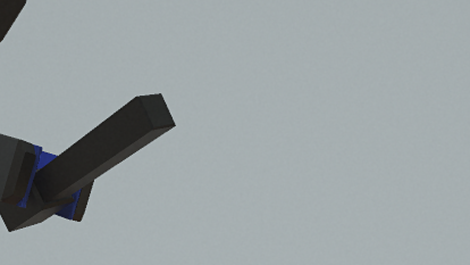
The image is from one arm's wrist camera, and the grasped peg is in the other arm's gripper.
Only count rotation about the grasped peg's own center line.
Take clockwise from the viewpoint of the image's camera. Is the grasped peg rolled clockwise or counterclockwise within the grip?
counterclockwise
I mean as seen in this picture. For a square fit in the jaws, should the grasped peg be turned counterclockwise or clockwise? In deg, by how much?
clockwise, 24°
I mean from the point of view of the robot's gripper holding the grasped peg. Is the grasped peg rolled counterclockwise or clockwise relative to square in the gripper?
clockwise
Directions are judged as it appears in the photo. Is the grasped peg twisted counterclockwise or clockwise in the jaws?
counterclockwise
